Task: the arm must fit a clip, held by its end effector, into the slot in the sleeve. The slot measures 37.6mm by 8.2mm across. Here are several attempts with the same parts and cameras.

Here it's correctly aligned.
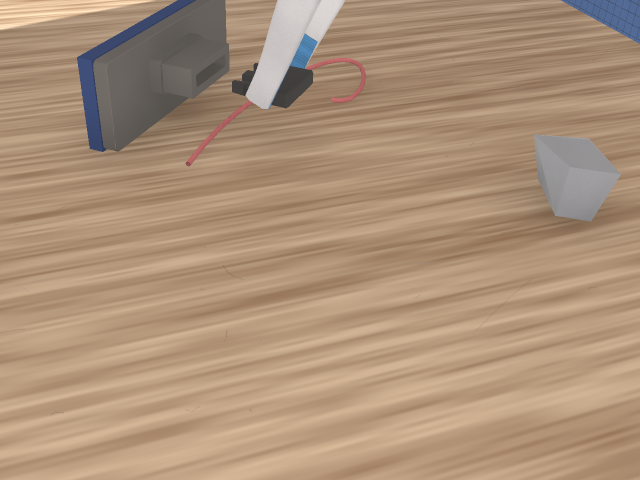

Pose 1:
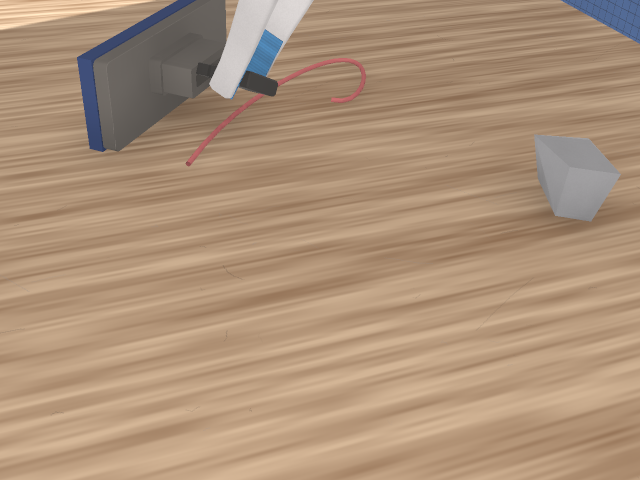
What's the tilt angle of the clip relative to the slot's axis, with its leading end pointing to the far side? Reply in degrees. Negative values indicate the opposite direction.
+3
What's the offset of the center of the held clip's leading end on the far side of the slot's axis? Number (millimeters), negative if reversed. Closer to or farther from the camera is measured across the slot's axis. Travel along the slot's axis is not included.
-2.8
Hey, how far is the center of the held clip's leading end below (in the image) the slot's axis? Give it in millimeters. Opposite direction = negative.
+1.3
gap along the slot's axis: 1.1 mm

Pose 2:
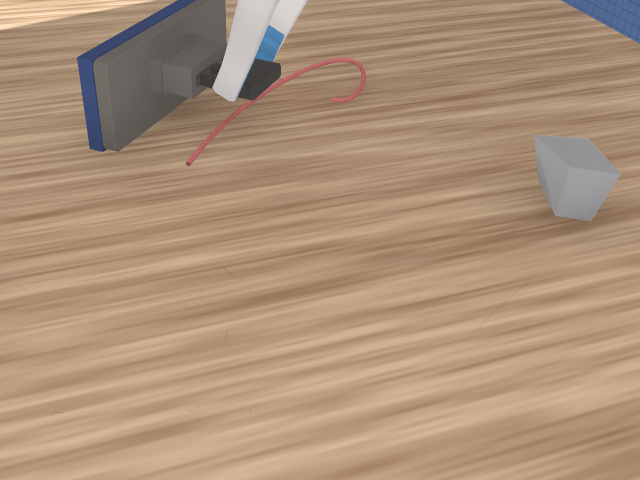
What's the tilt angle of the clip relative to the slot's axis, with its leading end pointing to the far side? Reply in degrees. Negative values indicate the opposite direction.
0
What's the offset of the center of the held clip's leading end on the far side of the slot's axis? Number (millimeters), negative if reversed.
-0.4
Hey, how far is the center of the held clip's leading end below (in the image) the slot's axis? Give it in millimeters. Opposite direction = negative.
-0.2
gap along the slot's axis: 1.2 mm

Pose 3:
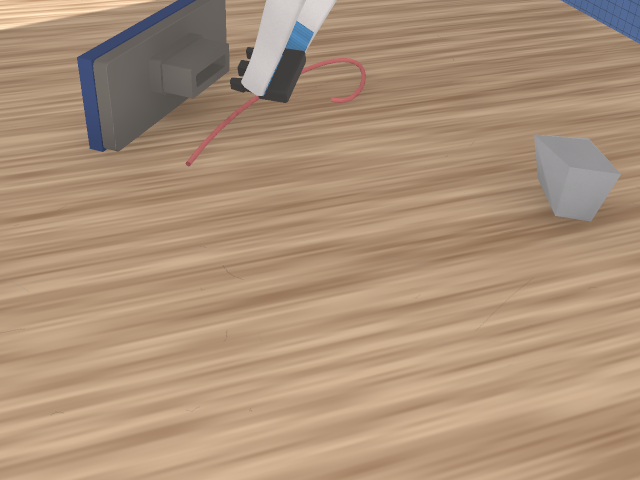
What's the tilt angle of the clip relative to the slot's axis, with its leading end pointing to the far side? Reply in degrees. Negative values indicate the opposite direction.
-5
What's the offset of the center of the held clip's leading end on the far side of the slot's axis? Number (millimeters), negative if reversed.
+10.8
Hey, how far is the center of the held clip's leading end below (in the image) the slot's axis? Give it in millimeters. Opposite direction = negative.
-5.0
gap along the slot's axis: 13.5 mm

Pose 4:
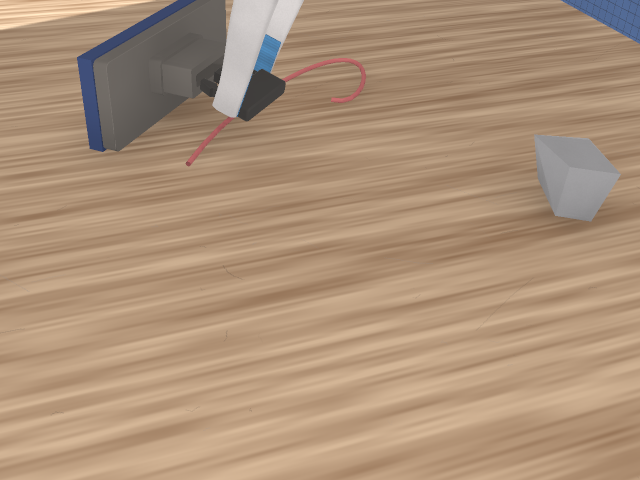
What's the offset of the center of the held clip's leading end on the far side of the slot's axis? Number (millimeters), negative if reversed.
-7.4
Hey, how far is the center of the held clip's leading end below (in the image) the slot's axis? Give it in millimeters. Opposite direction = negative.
+1.2
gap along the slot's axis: 7.9 mm

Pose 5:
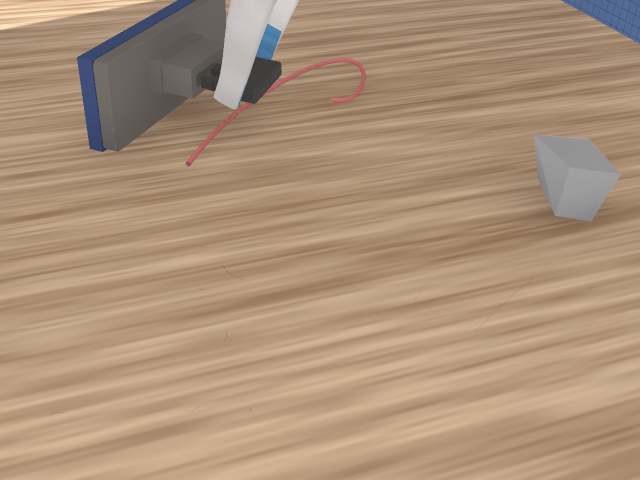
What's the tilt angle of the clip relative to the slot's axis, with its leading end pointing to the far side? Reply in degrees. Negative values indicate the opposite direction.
-1
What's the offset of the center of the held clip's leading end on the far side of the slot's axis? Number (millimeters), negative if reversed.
-0.5
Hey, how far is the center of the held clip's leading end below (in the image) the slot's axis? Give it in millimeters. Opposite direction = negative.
-0.1
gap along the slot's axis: 1.8 mm

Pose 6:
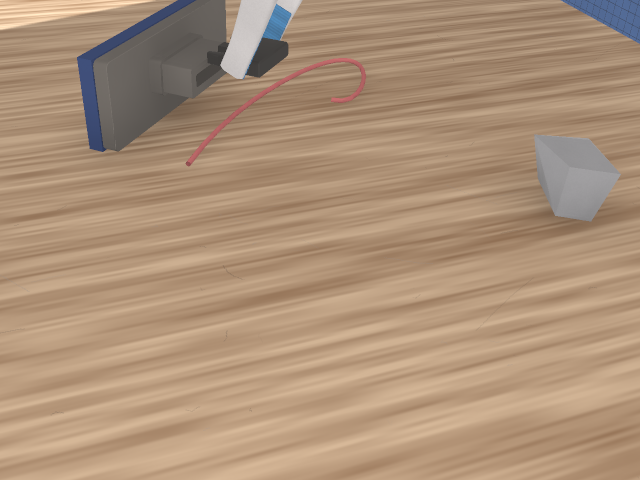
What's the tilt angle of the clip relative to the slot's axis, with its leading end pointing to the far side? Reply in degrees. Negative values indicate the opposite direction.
+2
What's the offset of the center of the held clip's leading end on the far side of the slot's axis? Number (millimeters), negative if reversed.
+6.3
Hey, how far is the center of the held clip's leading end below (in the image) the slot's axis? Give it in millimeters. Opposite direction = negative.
-13.8
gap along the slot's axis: 0.7 mm

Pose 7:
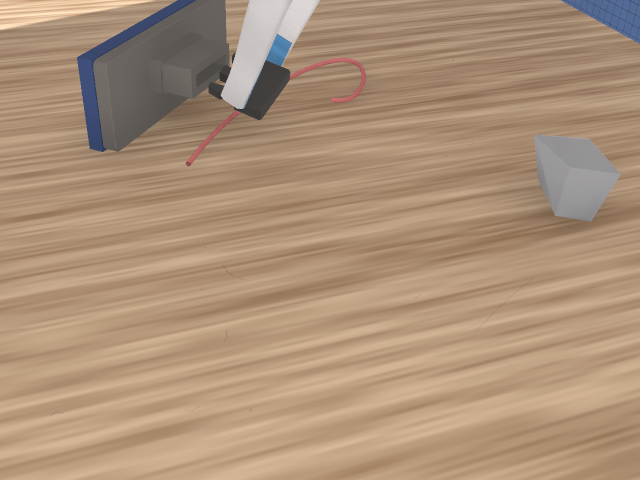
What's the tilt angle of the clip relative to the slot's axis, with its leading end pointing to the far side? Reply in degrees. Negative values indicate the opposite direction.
-5
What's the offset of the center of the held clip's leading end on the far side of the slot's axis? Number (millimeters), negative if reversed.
+0.5
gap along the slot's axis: 7.1 mm
